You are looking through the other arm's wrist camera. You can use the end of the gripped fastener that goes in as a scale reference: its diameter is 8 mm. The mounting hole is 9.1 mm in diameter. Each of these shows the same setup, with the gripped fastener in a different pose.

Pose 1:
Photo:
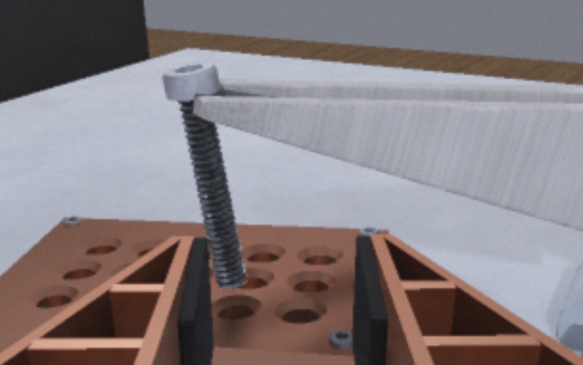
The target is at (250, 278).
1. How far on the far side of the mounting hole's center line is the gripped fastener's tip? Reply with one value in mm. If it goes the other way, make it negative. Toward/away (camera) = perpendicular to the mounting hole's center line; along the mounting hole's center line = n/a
-10

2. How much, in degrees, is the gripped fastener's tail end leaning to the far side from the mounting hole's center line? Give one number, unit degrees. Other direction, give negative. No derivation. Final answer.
-1

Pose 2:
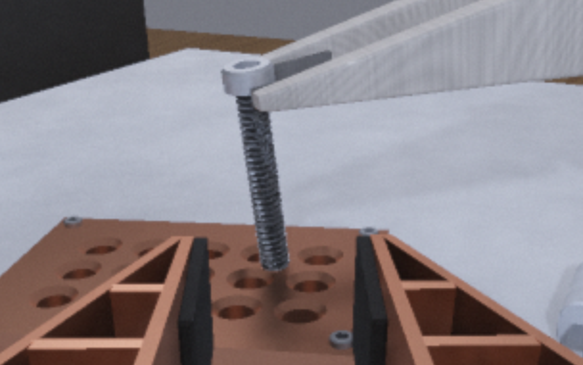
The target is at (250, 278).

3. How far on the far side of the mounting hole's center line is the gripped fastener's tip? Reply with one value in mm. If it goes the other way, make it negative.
+2

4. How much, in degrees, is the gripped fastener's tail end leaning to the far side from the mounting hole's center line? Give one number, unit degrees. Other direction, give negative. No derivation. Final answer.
-4

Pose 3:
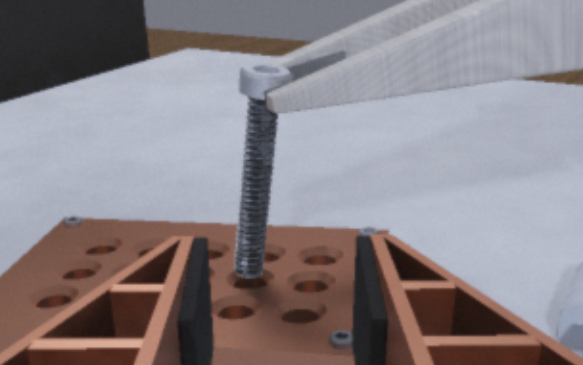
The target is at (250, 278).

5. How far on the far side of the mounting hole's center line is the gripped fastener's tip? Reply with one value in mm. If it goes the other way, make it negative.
+2

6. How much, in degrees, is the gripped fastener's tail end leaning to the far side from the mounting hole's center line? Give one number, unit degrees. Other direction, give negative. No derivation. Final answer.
-3

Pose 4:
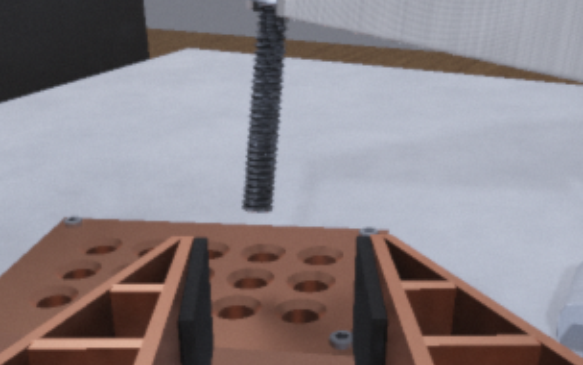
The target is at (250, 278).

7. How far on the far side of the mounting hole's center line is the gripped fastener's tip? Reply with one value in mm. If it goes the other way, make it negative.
-5

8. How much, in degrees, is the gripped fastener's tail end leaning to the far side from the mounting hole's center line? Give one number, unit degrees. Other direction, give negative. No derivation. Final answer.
+6

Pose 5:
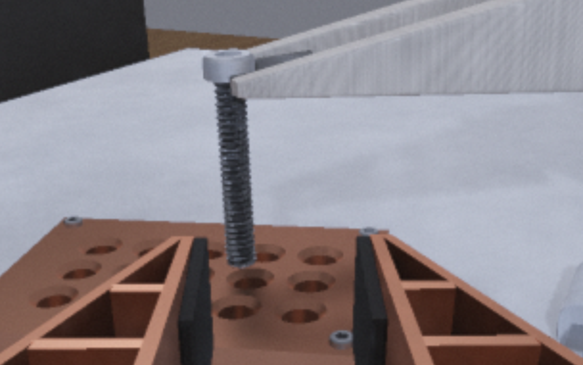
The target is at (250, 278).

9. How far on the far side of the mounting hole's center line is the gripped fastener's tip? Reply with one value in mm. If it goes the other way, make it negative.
+2

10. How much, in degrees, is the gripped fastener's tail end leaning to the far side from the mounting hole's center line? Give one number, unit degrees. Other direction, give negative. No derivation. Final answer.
0

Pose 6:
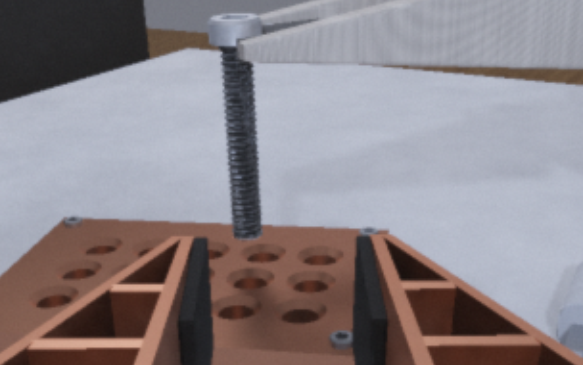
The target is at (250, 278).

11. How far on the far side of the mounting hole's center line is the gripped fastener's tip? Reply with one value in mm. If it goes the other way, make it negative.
0

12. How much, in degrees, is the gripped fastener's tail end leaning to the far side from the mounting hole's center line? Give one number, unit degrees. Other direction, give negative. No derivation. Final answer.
0

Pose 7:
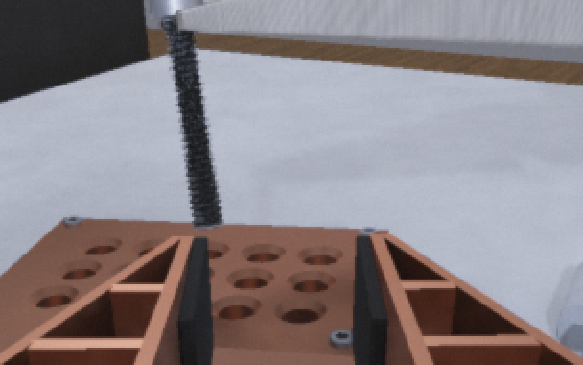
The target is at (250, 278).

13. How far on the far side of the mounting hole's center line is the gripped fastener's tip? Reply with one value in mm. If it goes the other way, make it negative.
-11

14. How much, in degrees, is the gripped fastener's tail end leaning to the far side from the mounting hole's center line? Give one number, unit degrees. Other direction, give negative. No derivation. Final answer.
+13

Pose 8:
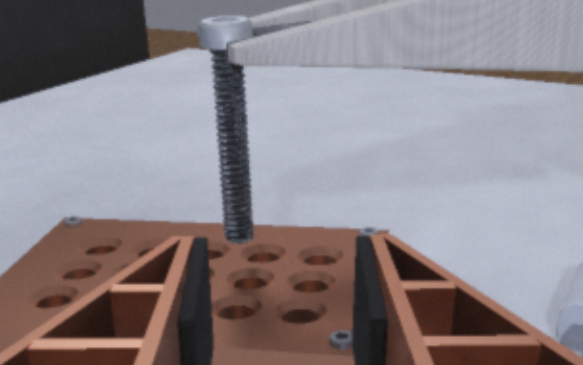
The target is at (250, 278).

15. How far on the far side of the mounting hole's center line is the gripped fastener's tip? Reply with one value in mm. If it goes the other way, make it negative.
-1

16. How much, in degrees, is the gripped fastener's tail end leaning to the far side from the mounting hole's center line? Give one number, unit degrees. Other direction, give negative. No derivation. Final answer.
0
